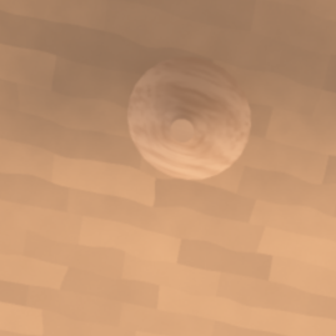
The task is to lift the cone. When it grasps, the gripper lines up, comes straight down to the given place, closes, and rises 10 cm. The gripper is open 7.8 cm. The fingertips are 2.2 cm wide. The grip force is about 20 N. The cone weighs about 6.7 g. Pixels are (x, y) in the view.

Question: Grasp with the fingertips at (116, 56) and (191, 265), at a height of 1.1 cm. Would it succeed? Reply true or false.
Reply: false
